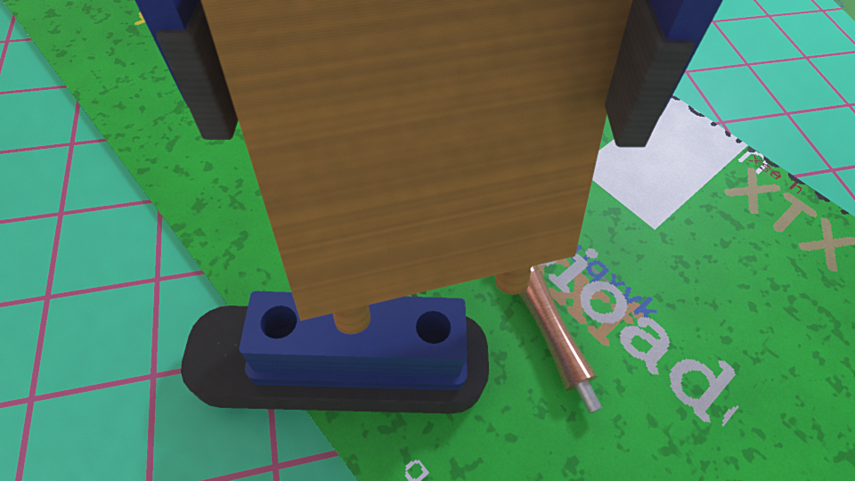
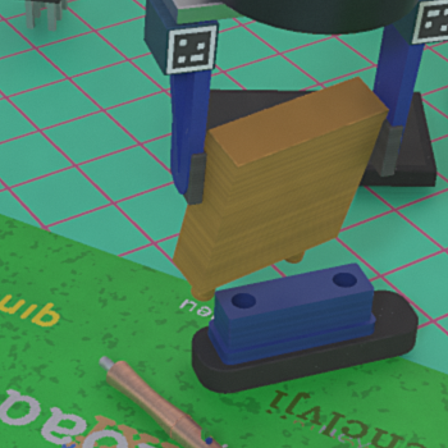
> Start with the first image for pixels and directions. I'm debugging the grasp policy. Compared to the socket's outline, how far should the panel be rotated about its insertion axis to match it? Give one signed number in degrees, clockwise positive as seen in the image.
16°
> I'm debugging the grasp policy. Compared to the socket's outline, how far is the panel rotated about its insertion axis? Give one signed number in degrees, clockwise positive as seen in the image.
-16°
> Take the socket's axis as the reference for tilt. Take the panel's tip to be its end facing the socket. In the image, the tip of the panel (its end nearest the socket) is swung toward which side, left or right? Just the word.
right
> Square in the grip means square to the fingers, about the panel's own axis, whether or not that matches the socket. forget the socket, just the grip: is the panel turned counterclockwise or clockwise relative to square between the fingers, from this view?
counterclockwise
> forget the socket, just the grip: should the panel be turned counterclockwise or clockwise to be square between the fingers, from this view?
clockwise
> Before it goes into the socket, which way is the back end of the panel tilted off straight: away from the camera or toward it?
The back end is tilted 15° away from the camera.
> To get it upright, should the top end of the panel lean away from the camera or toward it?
toward
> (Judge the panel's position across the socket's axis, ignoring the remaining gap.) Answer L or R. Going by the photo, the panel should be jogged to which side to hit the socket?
L
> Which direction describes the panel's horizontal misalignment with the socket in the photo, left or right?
Right
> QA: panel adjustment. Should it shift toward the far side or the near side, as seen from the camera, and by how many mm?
Near side, 1 mm
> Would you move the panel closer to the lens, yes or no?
Yes
